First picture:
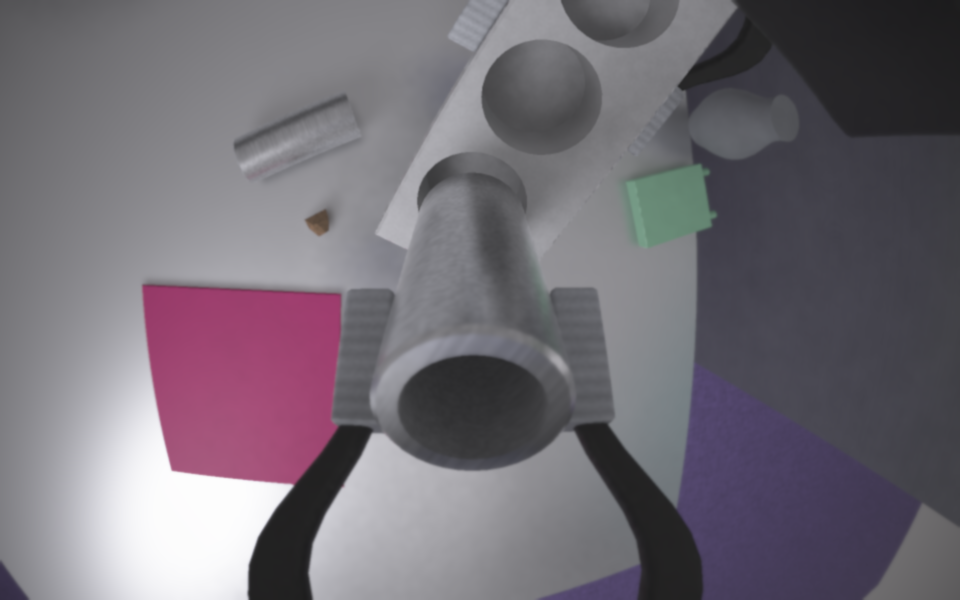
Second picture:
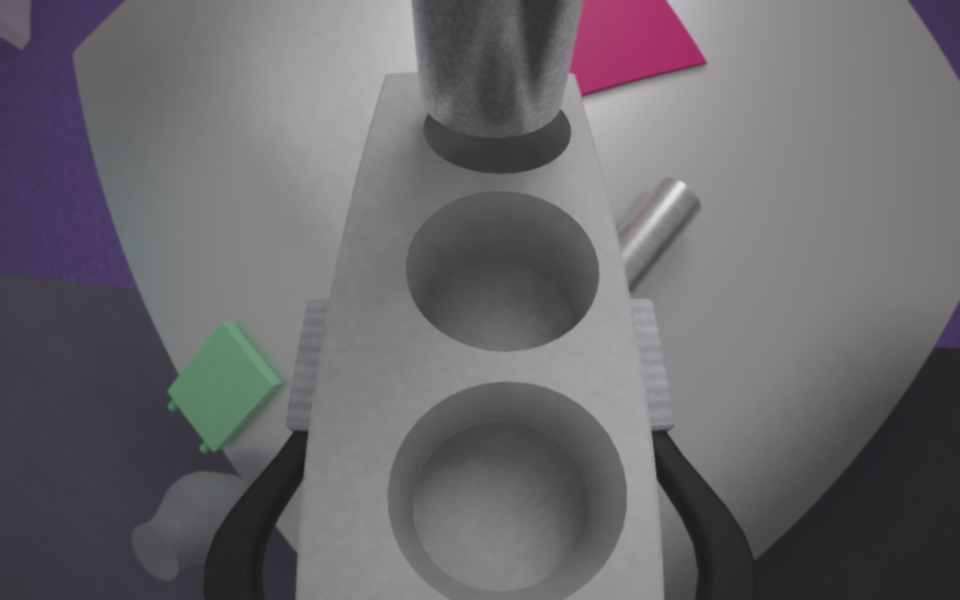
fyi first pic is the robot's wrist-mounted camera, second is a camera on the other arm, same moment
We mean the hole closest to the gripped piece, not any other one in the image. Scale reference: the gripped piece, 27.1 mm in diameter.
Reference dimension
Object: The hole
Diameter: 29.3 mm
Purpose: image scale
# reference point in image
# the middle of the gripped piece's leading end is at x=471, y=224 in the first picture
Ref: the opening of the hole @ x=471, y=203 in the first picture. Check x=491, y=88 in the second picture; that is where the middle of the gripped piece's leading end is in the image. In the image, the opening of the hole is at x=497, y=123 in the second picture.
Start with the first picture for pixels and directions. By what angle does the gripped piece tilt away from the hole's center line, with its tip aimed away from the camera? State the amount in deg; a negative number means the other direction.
6

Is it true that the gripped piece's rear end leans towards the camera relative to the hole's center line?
yes

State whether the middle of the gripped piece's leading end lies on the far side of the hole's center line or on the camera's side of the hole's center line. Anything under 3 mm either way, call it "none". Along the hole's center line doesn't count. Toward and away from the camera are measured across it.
none

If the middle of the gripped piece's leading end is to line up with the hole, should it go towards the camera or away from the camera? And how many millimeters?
towards, 2.1 mm
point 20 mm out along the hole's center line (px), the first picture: x=469, y=241
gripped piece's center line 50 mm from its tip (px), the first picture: x=472, y=345
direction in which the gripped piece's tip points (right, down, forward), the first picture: [-0.02, -0.53, 0.85]
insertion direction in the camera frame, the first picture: [0.02, -0.61, 0.79]
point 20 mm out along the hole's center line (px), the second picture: x=500, y=34
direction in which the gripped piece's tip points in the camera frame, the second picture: [-0.02, 0.40, 0.92]
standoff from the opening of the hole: 7.4 mm
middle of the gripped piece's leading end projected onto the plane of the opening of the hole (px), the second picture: x=491, y=118
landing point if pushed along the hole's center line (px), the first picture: x=472, y=211

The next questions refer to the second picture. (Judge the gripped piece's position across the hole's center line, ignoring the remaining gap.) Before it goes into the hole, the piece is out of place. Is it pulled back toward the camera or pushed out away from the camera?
Pushed out

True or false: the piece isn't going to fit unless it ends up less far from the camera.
True
